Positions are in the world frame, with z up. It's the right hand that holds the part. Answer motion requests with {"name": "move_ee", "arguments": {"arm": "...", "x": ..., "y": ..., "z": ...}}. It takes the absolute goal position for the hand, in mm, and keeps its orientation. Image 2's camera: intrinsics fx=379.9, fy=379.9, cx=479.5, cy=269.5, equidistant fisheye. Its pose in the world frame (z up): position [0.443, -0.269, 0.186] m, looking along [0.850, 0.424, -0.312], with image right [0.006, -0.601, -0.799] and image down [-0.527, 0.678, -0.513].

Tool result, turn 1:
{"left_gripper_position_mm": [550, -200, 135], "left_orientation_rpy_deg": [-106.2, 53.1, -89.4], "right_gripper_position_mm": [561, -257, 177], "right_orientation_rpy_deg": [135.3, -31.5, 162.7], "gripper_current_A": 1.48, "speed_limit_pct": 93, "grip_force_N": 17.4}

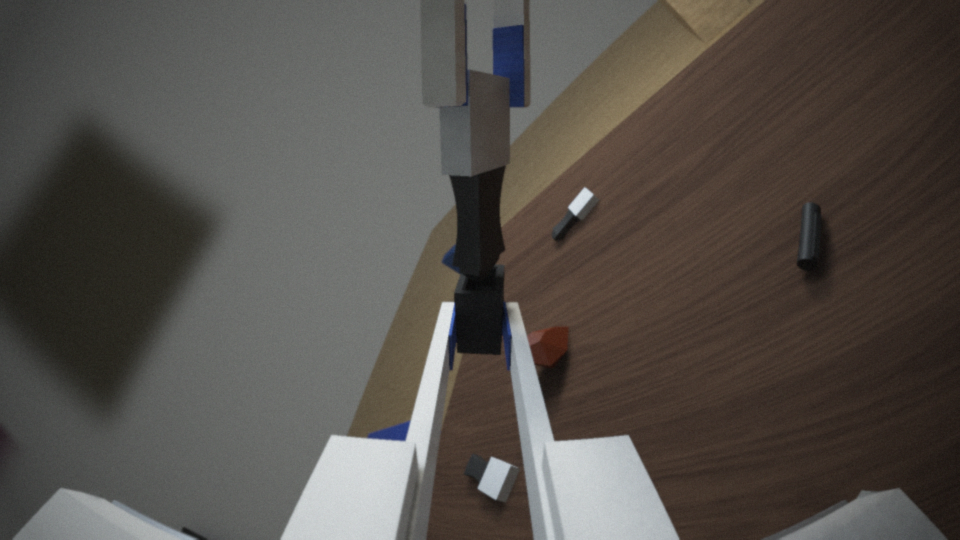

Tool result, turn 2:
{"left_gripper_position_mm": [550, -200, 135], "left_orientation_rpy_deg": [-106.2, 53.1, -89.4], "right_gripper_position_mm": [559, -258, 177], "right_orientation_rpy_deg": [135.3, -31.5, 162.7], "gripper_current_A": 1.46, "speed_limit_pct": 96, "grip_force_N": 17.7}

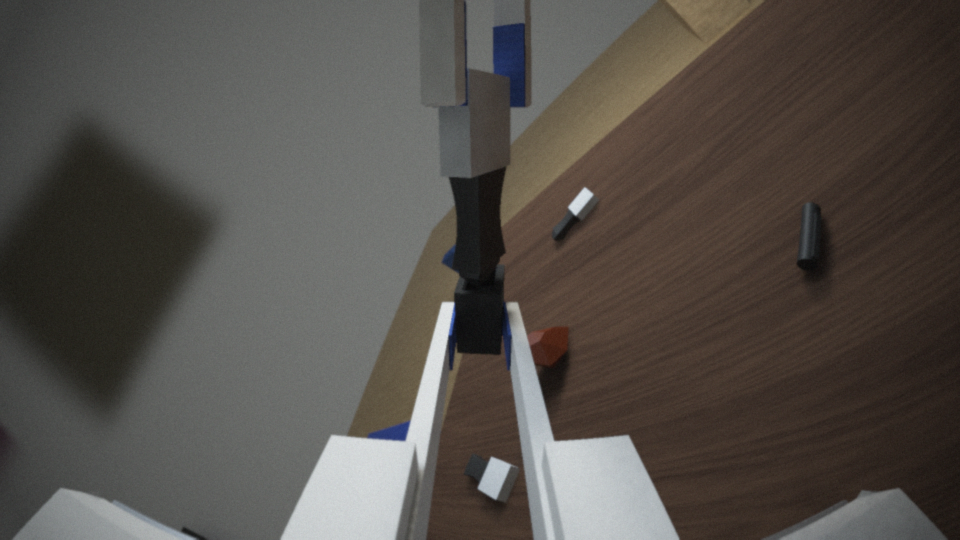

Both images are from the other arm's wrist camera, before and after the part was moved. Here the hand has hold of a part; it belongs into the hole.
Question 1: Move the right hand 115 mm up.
{"name": "move_ee", "arguments": {"arm": "right", "x": 559, "y": -258, "z": 292}}
